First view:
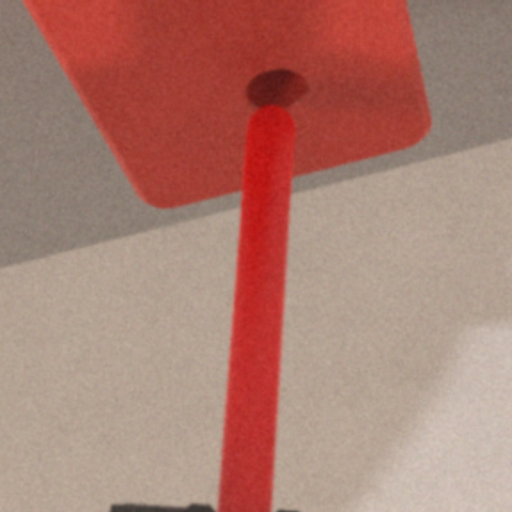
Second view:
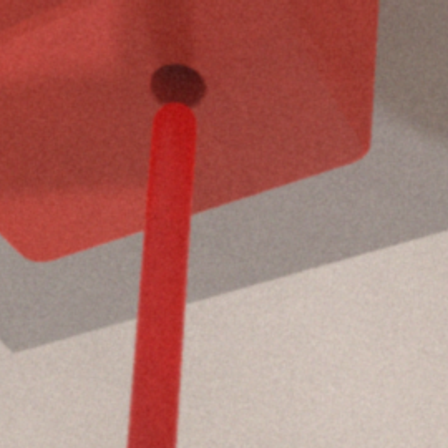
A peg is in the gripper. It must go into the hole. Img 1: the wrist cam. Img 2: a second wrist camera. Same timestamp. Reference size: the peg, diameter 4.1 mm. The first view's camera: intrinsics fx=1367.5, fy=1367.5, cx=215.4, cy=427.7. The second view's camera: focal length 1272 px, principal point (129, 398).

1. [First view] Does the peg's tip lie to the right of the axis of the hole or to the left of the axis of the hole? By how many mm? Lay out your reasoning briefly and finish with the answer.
Leading end at (272, 110), hole at (276, 91)
Gap along the axis ≈ 2.1 mm
Pushed straight in, it lands at (269, 92)
Its miss has a component of 6.8 px to the left
Scale that way ≈ 11.69 px/mm
Offset = 6.8 / 11.69 = 0.6 mm
So: Left, 0.6 mm
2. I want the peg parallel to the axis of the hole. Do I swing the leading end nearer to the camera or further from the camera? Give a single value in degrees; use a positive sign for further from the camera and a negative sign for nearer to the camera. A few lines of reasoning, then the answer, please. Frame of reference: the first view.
If it were straight, the peg would be seen about 51° from end-on
It's seen about 51° from end-on
Its tail end leans 51 - 51 = 0°
So: 0
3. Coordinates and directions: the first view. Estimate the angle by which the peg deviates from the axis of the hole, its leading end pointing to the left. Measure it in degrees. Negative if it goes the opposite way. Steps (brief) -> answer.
Leading end at (272, 110)
30 mm back along its center line: (250, 428)
If it were straight, that would be at (318, 423)
The difference has a component of 68.2 px to the left
At about 13.26 px/mm, that's 68.2 / 13.26 = 5.1 mm
Its tail end leans asin(5.1 / 30) = 10° that way, so its leading end points to the right
So: -10
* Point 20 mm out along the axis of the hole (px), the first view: (305, 287)
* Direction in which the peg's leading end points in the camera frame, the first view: [0.07, -0.90, 0.43]
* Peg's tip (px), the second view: (176, 107)
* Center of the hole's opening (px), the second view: (177, 87)
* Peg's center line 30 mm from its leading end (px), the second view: (154, 401)
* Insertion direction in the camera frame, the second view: [0.15, -0.82, 0.56]
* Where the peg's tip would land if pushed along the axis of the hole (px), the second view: (178, 92)
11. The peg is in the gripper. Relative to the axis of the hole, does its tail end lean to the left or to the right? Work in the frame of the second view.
Right
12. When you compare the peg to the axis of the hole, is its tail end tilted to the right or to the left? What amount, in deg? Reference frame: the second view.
Right, 5 deg
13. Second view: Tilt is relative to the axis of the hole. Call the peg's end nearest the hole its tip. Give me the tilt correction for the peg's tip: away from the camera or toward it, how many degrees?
Away from the camera, 8°
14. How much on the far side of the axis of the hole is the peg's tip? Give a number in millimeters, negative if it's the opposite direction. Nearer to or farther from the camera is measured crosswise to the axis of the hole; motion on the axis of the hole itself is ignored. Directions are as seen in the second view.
0.5
